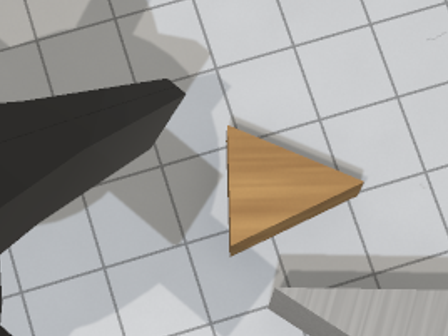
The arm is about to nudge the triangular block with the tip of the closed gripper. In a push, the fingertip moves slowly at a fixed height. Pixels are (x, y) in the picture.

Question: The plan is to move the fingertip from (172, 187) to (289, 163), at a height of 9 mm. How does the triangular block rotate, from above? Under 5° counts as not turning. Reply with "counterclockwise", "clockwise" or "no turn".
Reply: clockwise
